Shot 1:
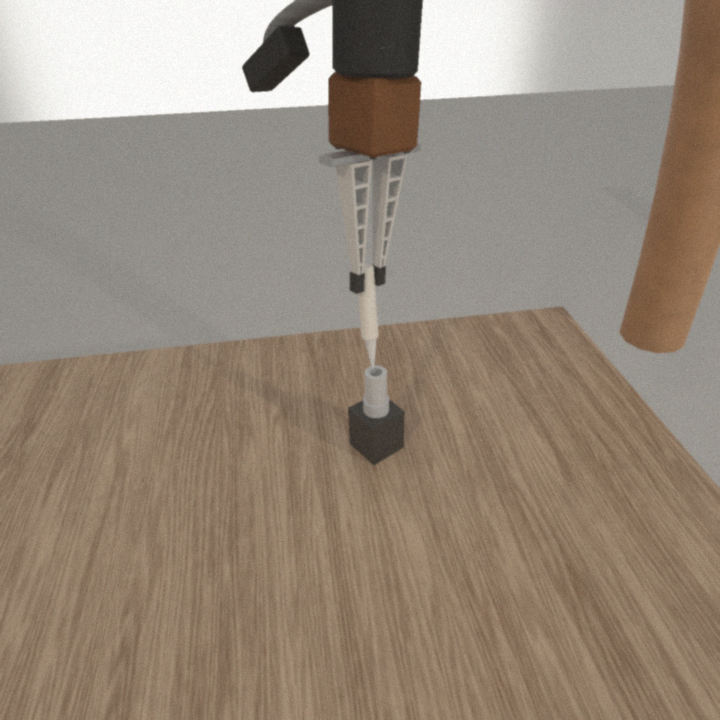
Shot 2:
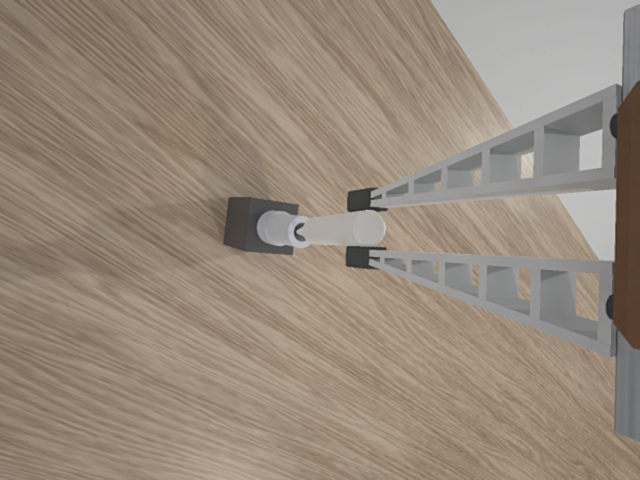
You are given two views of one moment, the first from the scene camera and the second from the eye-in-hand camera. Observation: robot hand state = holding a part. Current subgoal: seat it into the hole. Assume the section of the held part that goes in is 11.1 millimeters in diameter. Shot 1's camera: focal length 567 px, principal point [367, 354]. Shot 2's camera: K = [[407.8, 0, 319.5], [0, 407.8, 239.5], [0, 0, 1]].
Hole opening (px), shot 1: [375, 372]
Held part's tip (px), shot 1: [372, 368]
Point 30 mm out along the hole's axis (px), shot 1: [375, 345]
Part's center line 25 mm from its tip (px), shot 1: [370, 343]
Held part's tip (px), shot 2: [298, 231]
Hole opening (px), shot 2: [302, 232]
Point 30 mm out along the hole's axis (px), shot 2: [327, 236]
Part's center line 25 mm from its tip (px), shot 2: [311, 231]
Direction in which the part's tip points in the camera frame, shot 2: [-0.36, 0.00, 0.93]
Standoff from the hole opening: 2 mm
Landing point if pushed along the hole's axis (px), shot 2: [296, 231]
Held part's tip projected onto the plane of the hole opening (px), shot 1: [372, 370]
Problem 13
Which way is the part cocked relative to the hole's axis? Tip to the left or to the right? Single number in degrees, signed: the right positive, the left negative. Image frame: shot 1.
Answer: 4
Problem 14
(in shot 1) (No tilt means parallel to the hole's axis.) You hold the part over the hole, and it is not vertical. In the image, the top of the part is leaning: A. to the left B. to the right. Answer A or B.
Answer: A
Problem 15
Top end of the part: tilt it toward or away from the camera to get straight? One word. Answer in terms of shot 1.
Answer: toward
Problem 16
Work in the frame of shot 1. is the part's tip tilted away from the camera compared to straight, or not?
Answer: no
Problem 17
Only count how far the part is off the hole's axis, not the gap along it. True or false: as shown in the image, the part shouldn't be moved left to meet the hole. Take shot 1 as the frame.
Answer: True
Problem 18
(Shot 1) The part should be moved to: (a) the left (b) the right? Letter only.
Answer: b
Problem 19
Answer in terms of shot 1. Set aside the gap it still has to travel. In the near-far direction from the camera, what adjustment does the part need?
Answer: Move it nearer the camera.
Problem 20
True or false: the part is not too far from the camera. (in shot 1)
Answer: False
